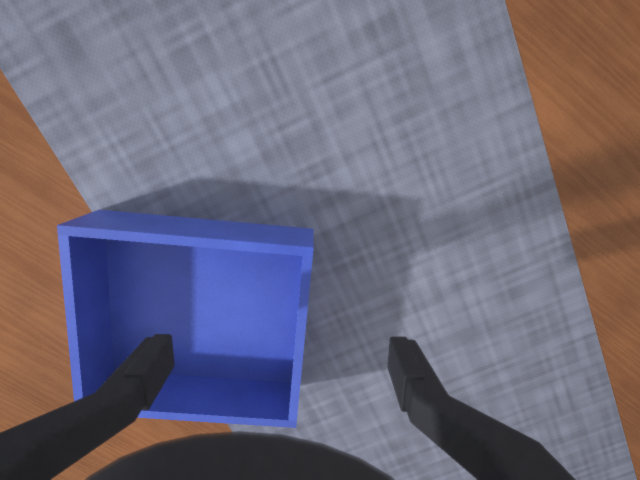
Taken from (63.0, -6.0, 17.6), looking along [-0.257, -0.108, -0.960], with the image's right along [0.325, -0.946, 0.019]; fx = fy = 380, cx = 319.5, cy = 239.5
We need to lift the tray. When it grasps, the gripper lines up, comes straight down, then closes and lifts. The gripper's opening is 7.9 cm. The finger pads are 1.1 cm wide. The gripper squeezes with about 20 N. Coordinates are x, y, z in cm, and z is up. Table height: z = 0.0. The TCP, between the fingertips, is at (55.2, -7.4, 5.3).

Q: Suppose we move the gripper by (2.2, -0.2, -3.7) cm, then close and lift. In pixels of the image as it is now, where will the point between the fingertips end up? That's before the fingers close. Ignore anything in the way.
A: (307, 264)

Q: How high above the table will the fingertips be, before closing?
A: 1.5 cm

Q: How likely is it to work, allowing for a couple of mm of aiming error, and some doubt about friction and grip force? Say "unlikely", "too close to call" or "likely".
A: likely

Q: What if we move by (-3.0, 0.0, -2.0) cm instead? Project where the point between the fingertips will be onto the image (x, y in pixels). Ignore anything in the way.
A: (264, 383)

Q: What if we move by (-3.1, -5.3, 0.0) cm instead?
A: (383, 450)

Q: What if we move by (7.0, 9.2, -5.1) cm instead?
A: (132, 85)

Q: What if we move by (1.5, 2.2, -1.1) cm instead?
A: (241, 287)

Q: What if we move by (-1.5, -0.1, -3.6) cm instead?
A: (281, 336)

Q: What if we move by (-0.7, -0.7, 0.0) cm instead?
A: (295, 372)

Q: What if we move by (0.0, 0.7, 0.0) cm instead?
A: (264, 346)

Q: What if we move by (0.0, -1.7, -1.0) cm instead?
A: (325, 349)
